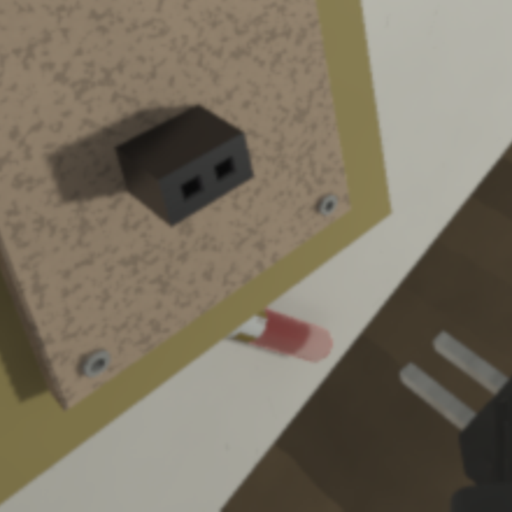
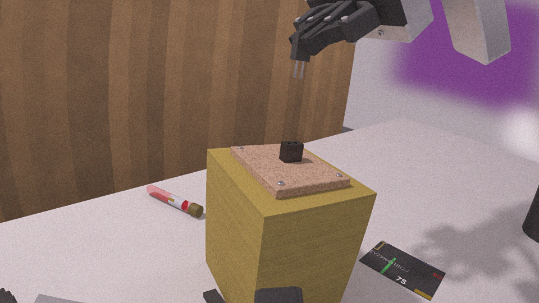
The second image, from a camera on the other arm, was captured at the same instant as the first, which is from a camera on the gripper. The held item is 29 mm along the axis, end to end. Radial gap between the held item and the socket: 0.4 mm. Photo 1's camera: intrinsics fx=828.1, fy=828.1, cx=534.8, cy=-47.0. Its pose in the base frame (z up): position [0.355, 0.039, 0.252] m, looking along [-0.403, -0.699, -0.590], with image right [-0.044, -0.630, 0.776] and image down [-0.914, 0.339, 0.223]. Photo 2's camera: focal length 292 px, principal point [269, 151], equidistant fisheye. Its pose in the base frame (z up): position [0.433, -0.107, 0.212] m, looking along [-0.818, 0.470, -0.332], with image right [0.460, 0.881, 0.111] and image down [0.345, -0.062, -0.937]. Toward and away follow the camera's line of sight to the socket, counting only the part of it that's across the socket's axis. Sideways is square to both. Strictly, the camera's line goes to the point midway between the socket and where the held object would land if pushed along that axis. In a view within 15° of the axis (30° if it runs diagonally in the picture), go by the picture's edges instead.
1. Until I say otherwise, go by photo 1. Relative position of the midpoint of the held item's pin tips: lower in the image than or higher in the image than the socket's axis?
lower

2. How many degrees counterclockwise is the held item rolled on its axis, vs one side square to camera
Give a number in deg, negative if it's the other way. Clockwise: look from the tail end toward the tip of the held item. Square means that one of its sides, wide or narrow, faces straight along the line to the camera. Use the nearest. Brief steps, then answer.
Across its tip, its midline runs from [401, 376] to [444, 335]
Square to the camera, that would run from [405, 383] to [440, 329]
So it's rolled about 25° clockwise
=> -25

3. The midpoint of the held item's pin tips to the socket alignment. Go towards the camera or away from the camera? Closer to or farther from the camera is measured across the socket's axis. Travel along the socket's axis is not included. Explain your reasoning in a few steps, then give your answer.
Photo 1: tip at [423, 355], socket at [209, 178]
Photo 2: tip at [297, 77], socket at [292, 142]
Let g be the gap along the axis, d the offset away from photo 1's camera, and s the offset downward in photo 1
s ≈ 2.1 mm
In photo 1 it looks 31.1 mm out along the axis: 0.66 g + 0.75 d - 0.01 s = 31.1
In photo 2 it looks 41.7 mm out along the axis: 0.96 g + 0.13 d + 0.26 s = 41.7
Solving: g = 42.3 mm, d = 4.3 mm
=> towards
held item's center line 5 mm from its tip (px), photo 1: [454, 379]
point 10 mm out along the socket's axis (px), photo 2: [294, 128]
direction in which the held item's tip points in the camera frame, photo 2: [-0.13, 0.94, 0.32]
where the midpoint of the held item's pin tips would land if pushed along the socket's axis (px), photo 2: [288, 140]
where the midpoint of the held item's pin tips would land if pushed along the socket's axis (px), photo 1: [216, 204]
